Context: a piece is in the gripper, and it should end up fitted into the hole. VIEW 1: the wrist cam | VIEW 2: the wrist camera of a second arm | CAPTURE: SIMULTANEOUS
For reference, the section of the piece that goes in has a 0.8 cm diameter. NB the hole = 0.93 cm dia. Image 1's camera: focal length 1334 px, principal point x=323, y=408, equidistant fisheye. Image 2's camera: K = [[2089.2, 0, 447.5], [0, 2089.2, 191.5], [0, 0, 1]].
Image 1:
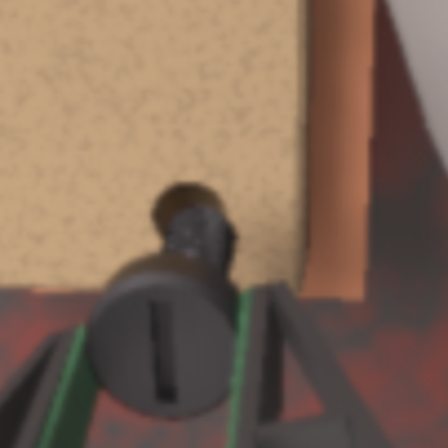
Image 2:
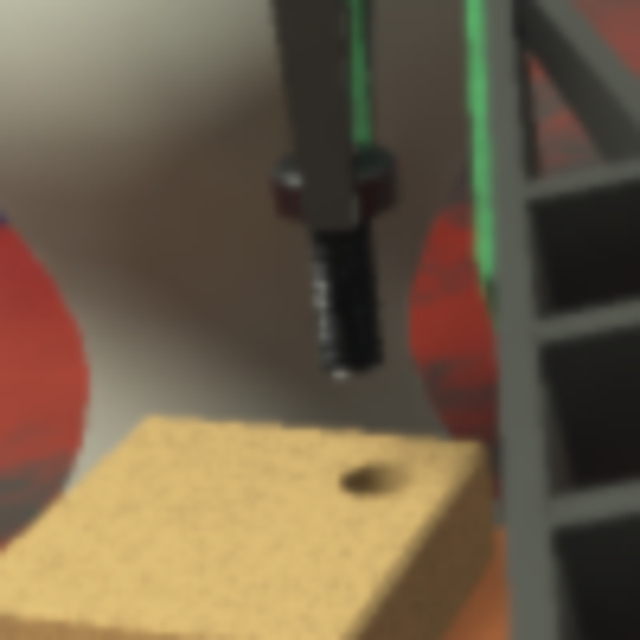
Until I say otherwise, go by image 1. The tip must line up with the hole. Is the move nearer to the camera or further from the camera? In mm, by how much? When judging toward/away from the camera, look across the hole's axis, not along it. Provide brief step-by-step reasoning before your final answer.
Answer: Image 1: tip at x=202, y=238, hole at x=190, y=217
Image 2: tip at x=352, y=364, hole at x=376, y=480
Let g be the gap along the axis, d the offset away from image 1's camera, and s the offset to the right in image 1
s ≈ 2.1 mm
In image 1 it looks 1.7 mm out along the axis: 0.4 g + 0.92 d - 0.02 s = 1.7
In image 2 it looks 14.3 mm out along the axis: 0.9 g - 0.28 d + 0.33 s = 14.3
Solving: g = 13.8 mm, d = -4.1 mm
=> 4.1 mm further
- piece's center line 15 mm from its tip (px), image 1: x=182, y=298
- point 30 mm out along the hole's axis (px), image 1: x=149, y=332
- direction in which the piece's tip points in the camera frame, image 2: [0.07, 0.95, 0.32]
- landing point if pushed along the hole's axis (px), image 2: x=361, y=466
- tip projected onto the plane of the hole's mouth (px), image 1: x=217, y=192
